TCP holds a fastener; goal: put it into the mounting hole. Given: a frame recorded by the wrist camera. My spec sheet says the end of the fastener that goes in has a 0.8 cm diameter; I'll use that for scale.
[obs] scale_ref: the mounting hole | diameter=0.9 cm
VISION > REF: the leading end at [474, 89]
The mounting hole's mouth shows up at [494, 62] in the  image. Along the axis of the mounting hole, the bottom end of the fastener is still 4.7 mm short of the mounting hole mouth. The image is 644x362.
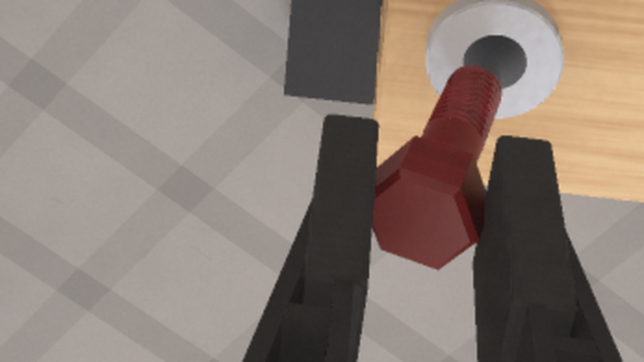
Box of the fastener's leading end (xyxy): [447, 64, 502, 113]
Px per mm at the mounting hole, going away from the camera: 6.1

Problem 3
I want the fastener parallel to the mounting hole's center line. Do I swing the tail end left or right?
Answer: Right

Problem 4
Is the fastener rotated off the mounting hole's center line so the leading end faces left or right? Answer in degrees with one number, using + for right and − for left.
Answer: 14

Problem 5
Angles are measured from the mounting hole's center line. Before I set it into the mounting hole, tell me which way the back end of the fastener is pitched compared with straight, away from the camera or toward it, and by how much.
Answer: Toward the camera by 2°

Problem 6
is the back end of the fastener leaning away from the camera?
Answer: no
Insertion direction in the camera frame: [0.05, -0.43, 0.90]
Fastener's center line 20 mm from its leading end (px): [440, 171]

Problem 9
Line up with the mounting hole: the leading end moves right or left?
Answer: Right

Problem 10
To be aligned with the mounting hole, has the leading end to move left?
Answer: No
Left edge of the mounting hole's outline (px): [462, 65]
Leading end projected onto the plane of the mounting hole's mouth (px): [473, 71]
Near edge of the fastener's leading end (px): [472, 64]
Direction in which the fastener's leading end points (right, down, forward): [0.30, -0.40, 0.87]
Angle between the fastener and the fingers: 14 deg

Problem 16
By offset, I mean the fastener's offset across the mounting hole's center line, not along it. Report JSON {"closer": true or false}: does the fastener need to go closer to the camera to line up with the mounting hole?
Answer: {"closer": true}
